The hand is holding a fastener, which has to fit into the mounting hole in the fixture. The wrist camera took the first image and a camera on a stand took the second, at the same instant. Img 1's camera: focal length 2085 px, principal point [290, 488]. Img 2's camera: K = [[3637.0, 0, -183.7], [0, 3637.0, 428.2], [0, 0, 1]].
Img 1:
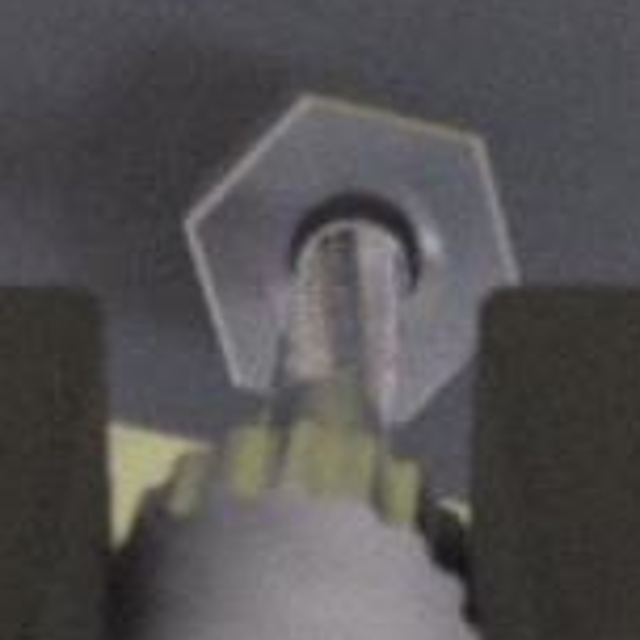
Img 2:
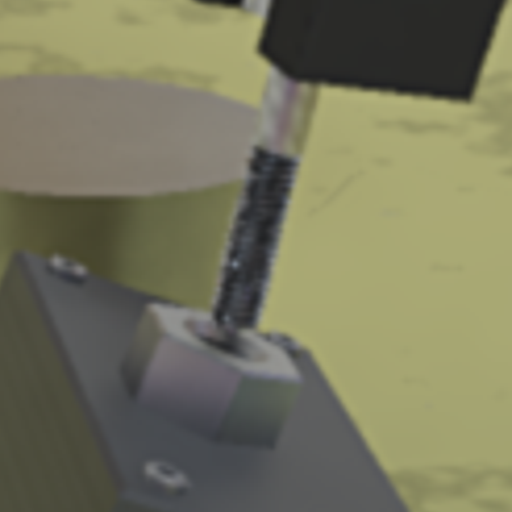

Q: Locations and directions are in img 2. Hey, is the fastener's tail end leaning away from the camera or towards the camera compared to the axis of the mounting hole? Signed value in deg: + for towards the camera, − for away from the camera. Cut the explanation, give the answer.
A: -0.2

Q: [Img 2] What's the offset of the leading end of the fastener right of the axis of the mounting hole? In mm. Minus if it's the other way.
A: 0.0

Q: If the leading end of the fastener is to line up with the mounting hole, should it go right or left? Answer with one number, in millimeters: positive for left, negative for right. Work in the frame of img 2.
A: 0.0

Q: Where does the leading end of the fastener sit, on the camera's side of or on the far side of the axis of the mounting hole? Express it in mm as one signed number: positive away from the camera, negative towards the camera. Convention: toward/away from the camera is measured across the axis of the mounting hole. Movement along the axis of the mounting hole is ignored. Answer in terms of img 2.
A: 0.2

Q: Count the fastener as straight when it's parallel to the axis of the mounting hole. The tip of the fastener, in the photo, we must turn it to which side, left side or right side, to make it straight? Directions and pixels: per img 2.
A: left

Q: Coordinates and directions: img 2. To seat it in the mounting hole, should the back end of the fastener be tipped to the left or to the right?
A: right
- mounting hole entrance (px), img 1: [355, 265]
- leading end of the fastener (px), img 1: [353, 271]
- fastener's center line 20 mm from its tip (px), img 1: [324, 431]
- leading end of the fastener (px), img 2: [232, 325]
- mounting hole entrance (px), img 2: [226, 340]
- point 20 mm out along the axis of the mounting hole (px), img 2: [299, 173]
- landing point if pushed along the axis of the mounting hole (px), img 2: [226, 339]
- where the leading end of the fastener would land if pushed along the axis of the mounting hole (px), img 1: [352, 263]

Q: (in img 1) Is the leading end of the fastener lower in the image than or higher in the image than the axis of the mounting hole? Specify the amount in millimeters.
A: 0.1 mm higher

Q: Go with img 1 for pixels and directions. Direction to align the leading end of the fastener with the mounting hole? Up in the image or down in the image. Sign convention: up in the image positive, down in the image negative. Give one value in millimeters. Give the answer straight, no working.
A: -0.1

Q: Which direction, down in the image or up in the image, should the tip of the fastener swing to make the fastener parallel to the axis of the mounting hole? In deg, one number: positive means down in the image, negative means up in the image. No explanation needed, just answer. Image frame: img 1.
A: 7.7
